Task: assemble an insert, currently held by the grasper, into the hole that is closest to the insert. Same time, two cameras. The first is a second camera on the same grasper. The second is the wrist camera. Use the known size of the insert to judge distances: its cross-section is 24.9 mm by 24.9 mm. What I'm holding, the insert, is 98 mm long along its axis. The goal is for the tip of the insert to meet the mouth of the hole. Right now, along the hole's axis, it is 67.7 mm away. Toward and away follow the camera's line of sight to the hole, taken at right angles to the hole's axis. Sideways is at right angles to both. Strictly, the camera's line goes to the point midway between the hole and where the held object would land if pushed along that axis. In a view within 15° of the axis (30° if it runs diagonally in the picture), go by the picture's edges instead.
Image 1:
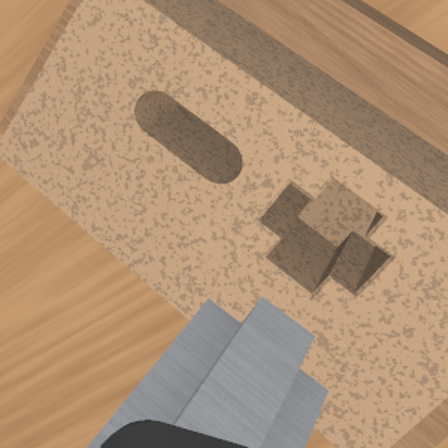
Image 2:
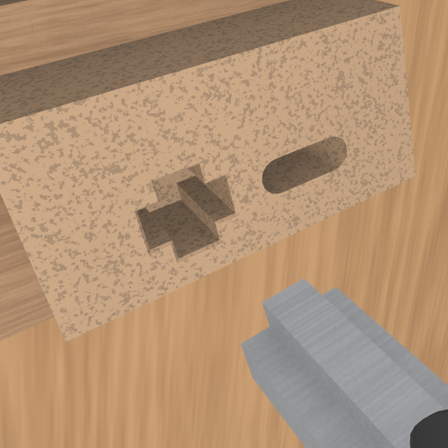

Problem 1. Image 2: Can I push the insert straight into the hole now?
No. Roll the insert 3.1° clockwise, as seen from its tail end. Then slide it straight in.
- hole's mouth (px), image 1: x=321, y=238
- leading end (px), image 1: x=251, y=362
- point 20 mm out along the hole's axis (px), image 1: x=303, y=267
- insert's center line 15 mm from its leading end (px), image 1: x=226, y=402
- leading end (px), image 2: x=295, y=331
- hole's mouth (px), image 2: x=189, y=213
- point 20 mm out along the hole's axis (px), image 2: x=215, y=240
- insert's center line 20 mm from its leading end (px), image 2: x=342, y=382
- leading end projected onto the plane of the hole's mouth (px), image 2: x=187, y=215
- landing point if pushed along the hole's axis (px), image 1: x=325, y=239
